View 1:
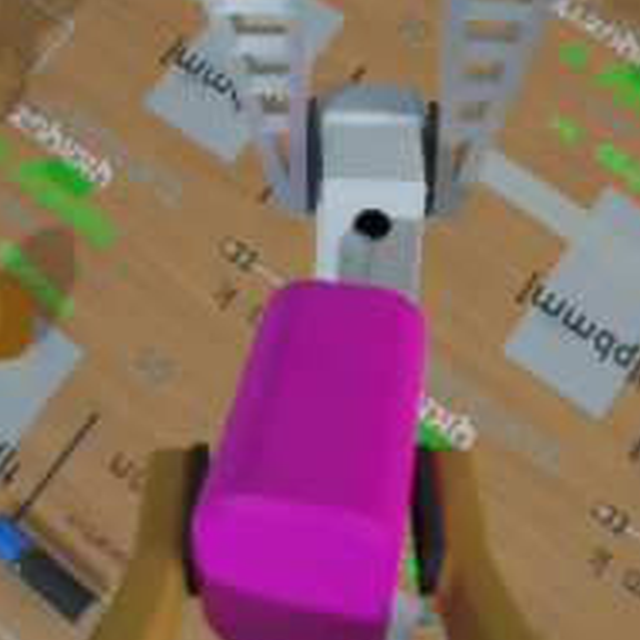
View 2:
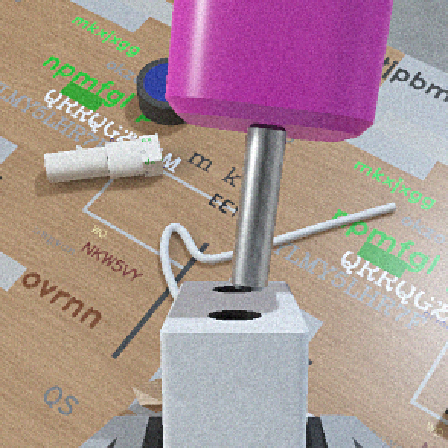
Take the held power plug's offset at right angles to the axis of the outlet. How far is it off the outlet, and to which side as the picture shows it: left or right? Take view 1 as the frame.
1.7 mm to the left

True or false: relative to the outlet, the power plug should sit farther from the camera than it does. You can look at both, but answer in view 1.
False

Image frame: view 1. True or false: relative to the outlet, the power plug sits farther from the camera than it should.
True

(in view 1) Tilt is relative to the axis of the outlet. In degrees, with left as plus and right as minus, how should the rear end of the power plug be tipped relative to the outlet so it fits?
-7°

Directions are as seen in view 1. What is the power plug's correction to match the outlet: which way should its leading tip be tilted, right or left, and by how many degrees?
Left, 7 degrees

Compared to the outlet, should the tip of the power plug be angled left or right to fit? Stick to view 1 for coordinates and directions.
Left.
